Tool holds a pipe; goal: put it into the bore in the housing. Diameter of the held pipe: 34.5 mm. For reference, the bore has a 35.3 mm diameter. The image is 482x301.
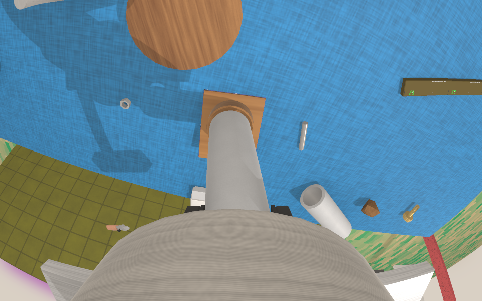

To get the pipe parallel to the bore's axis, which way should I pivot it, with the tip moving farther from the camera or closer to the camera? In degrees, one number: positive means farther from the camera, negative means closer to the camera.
5
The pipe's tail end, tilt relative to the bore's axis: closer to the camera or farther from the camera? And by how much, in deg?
5° farther
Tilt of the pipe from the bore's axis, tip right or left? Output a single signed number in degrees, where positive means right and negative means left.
-5
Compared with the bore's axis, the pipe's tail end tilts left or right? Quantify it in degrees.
5° right
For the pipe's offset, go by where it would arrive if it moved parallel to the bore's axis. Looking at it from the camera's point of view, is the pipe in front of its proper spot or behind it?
front
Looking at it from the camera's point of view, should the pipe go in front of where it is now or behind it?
behind
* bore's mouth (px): (230, 128)
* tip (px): (229, 129)
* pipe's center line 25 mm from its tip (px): (231, 144)
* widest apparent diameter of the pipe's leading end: 41 px
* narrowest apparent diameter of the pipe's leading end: 36 px
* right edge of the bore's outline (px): (249, 130)
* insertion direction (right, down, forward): [0.00, -0.46, 0.89]
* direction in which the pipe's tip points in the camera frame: [-0.08, -0.54, 0.84]
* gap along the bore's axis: 8.1 mm
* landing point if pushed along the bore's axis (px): (230, 125)
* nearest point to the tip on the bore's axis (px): (229, 132)
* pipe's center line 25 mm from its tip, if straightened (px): (228, 141)
